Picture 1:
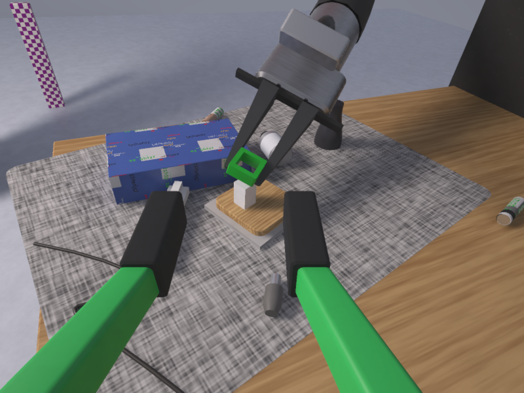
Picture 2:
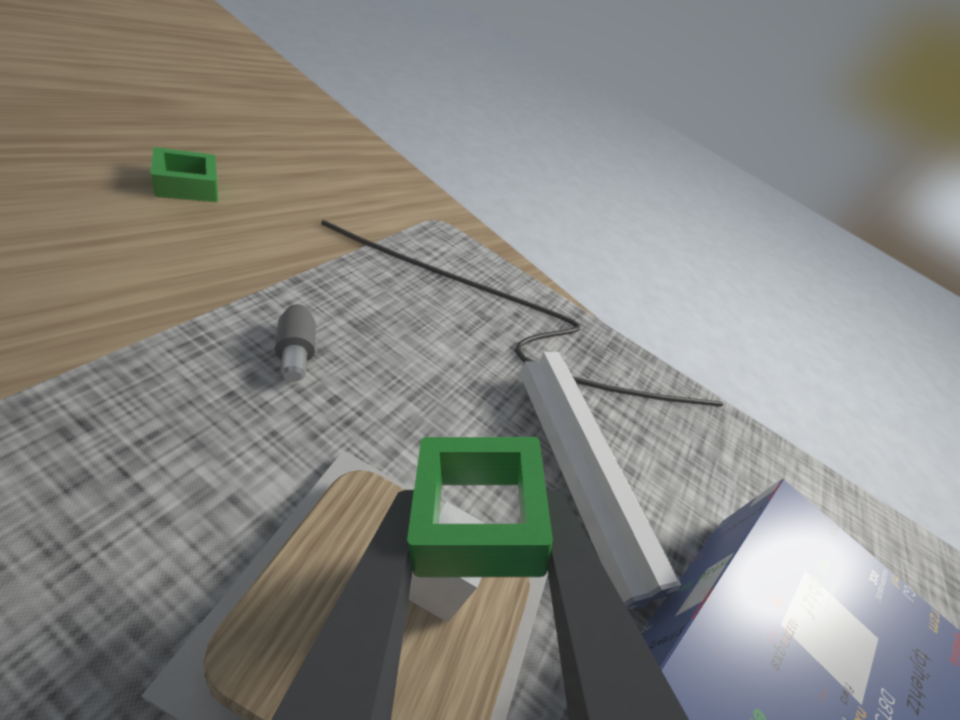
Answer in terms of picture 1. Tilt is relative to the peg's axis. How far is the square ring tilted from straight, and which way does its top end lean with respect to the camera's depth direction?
12.9 degrees, top end toward the camera
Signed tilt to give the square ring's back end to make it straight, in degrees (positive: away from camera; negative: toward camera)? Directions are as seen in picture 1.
+12.9°
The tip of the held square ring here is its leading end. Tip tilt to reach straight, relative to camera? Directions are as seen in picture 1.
12.9° toward the camera.
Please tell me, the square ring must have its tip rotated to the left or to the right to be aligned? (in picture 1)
To the right.
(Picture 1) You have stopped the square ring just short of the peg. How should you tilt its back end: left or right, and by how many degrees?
Left, 14.0°
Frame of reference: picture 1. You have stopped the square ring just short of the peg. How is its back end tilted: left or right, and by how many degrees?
Right, 14.0°
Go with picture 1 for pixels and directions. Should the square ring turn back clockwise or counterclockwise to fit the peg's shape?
clockwise
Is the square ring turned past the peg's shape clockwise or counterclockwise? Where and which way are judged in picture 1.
counterclockwise
